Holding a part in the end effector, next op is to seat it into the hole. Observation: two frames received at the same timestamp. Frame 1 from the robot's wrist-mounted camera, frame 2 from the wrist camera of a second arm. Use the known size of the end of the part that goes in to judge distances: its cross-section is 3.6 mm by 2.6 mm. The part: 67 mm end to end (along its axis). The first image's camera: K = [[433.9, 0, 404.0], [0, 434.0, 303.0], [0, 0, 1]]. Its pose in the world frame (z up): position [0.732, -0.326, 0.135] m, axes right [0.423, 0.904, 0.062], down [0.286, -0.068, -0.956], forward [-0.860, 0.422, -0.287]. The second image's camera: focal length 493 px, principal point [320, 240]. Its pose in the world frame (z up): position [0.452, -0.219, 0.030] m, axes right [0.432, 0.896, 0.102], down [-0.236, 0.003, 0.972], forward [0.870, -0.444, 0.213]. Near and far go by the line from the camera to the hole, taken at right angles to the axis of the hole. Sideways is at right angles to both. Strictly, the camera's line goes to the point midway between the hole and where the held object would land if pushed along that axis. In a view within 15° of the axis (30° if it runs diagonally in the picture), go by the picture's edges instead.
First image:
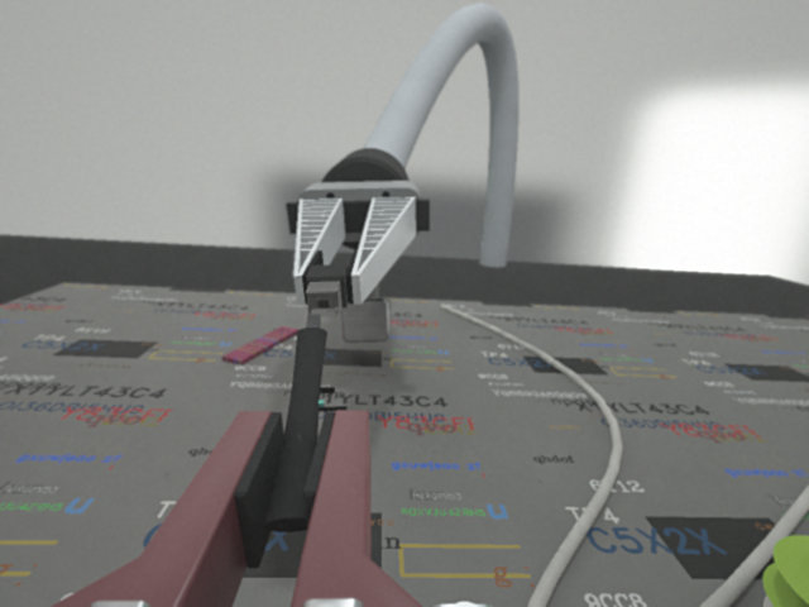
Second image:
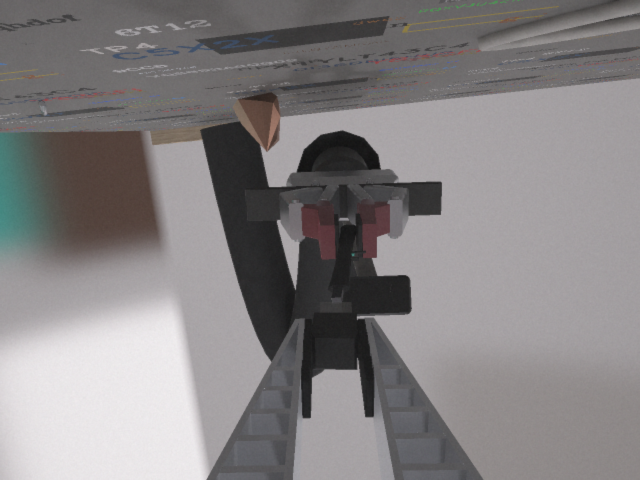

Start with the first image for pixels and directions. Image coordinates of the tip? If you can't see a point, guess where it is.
[314, 317]
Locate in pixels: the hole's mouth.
[322, 304]
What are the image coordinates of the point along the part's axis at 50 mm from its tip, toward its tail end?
[299, 447]
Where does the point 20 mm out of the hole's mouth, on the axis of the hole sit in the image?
[313, 332]
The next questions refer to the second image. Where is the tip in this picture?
[336, 300]
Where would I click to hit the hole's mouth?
[335, 314]
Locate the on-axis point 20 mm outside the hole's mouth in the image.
[336, 288]
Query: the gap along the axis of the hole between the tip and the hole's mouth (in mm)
17 mm
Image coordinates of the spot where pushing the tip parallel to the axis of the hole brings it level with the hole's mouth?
[336, 323]
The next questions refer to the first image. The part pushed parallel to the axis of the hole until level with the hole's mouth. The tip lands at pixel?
[321, 295]
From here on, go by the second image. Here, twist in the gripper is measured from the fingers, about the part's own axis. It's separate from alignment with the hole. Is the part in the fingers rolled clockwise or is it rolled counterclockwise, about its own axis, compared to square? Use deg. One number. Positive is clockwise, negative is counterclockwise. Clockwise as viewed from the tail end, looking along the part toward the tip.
5
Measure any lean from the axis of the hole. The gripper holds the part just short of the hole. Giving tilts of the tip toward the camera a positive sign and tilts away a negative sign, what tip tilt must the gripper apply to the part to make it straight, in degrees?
+6°
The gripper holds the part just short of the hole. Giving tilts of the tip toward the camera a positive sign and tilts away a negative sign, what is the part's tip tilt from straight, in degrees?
-6°
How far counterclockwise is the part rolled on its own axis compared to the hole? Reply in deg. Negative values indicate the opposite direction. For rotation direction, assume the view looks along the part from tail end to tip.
-6
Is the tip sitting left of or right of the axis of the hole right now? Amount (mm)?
0 mm
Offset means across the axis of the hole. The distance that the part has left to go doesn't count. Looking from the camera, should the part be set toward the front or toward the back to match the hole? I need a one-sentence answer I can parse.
It should be set toward the front.
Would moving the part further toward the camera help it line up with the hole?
Yes
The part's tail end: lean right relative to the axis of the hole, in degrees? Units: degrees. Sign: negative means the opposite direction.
4
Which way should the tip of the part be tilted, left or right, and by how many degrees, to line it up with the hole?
Right, 4 degrees
